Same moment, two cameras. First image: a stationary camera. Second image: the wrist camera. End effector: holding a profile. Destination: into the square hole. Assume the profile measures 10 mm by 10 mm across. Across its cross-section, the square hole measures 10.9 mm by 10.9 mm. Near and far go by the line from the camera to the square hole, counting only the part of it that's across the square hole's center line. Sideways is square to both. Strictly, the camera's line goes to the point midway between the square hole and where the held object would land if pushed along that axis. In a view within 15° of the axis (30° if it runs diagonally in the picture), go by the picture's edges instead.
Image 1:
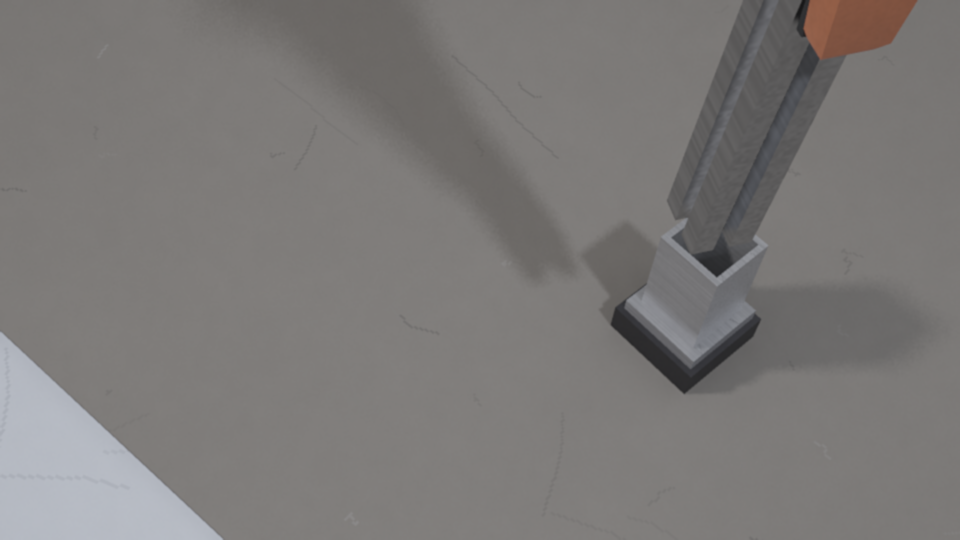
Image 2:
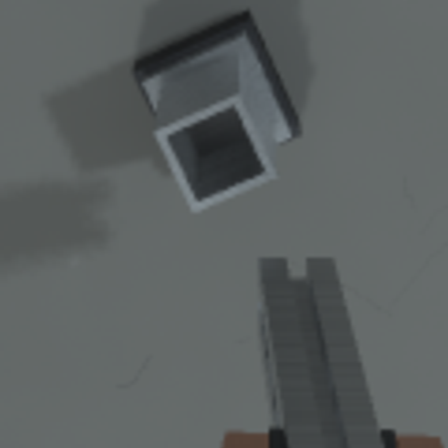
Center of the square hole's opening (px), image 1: (714, 241)
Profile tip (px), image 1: (708, 221)
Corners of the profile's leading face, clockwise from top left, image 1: (666, 200), (726, 189), (751, 242), (690, 254)
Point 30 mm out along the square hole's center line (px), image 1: (756, 128)
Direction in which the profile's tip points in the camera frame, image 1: [-0.09, 0.53, 0.85]
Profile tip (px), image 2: (295, 293)
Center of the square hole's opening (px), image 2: (215, 154)
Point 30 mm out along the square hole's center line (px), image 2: (213, 230)
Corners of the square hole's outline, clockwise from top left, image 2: (165, 136), (234, 105), (266, 172), (197, 202)
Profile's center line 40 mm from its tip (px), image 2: (321, 423)
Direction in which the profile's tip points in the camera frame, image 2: [-0.05, -0.47, 0.88]
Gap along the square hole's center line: 24.1 mm
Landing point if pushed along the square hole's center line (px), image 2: (290, 228)
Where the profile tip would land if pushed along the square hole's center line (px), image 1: (678, 305)
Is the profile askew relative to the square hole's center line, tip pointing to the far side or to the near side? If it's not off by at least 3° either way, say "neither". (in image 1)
neither
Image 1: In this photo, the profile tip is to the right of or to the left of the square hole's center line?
Left
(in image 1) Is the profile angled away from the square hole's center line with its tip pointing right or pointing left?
Left
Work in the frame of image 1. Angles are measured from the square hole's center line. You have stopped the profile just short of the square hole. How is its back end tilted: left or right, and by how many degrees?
Right, 2.7°
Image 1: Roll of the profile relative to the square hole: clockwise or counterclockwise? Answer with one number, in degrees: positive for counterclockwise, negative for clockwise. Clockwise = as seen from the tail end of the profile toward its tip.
-25.1
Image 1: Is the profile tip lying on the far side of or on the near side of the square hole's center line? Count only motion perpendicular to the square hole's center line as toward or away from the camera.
Near side
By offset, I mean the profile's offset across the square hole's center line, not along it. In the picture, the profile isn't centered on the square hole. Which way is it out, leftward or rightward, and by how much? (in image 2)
Rightward, 10.5 mm
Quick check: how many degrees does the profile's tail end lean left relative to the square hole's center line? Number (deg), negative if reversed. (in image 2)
-2.7
